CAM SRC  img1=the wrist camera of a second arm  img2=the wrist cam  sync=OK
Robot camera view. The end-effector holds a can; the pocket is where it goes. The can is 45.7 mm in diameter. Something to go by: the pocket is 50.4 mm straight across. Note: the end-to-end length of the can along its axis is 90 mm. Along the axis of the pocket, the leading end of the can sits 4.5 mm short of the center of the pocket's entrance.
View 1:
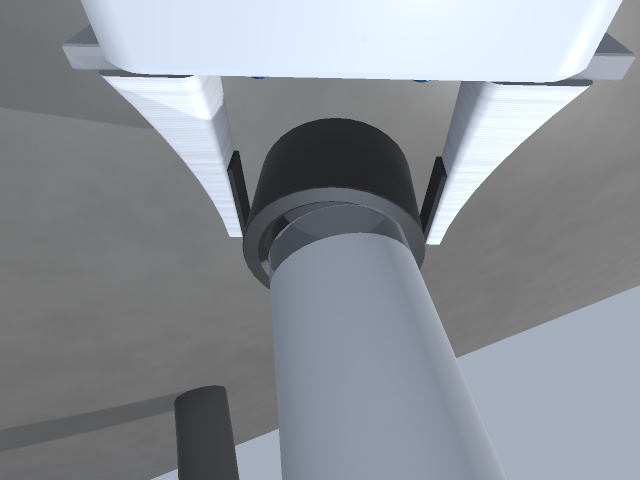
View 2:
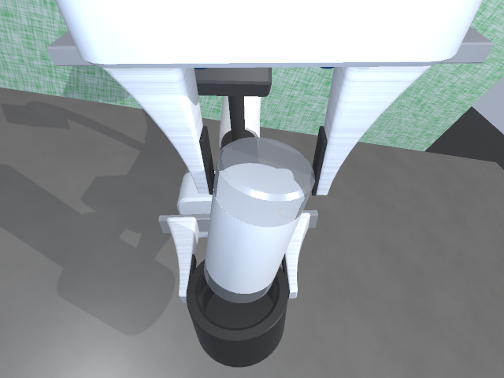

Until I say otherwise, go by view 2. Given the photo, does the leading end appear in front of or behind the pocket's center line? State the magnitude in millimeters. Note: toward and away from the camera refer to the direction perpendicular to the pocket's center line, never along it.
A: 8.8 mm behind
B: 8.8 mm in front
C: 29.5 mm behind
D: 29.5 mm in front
A
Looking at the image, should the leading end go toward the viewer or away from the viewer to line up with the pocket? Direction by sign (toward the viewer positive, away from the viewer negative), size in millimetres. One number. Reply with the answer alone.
+8.8
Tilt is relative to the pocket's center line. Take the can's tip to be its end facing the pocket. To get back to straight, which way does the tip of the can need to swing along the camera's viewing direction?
Toward the camera
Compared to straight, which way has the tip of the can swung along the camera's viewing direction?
Away from the camera
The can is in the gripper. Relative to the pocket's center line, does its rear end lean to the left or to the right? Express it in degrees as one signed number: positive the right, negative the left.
+11
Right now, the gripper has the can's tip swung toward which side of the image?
Left
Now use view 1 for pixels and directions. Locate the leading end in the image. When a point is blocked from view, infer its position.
[336, 251]
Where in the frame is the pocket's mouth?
[332, 258]
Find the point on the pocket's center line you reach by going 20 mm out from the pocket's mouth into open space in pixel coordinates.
[331, 305]
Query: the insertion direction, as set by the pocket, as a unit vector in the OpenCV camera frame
[0.05, -0.72, 0.69]
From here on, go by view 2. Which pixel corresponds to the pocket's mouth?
[237, 287]
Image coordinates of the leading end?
[238, 271]
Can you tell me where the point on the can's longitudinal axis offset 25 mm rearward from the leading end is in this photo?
[244, 248]
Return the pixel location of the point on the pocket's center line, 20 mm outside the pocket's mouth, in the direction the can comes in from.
[235, 269]
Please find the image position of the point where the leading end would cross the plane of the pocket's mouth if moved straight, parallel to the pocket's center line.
[239, 275]
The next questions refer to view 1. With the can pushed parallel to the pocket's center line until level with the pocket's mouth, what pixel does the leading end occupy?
[336, 242]
